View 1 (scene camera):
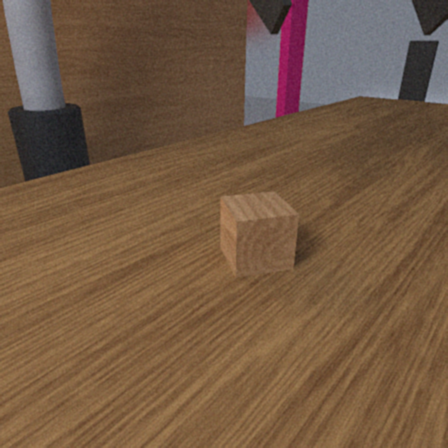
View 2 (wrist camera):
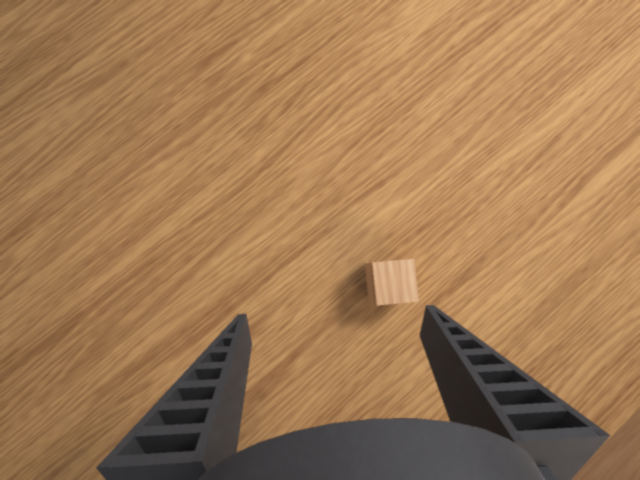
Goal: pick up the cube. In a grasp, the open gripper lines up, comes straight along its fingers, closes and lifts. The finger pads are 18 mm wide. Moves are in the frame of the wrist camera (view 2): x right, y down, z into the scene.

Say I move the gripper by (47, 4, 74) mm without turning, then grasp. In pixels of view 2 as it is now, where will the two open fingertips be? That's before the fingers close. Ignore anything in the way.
(347, 301) and (455, 296)

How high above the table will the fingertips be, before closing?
35 mm

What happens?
The fingers miss it, and close on air.
